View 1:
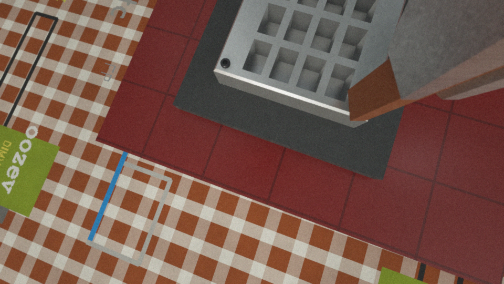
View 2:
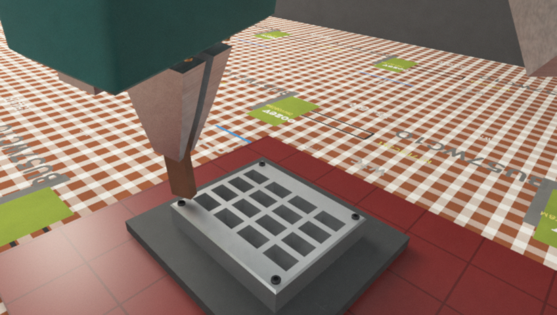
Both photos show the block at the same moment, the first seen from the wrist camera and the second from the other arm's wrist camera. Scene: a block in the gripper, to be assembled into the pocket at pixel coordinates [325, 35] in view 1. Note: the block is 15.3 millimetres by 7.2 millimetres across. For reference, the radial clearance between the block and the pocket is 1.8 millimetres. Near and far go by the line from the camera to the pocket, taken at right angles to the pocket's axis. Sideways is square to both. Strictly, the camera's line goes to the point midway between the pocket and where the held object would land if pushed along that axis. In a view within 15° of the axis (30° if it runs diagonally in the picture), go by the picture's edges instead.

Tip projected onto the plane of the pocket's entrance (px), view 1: [351, 108]
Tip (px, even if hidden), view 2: [184, 194]
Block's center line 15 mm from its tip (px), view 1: [375, 94]
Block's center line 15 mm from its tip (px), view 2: [181, 177]

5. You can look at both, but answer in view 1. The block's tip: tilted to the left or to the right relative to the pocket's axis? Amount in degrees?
4° left
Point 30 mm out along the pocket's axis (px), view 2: [246, 170]
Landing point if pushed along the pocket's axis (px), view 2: [185, 199]
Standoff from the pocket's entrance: 4.1 mm
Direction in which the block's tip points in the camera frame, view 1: [0.00, 0.12, 0.99]
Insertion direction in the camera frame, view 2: [-0.04, 0.86, 0.51]
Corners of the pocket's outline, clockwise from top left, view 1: [320, 17], [340, 22], [329, 53], [309, 47]
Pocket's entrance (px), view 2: [246, 207]

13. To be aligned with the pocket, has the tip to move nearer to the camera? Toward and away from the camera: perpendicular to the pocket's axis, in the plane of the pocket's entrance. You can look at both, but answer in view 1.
No

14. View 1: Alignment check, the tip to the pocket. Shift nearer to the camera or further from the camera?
Further
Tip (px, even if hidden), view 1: [355, 105]

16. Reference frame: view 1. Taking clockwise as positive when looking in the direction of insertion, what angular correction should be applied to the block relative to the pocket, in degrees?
21°
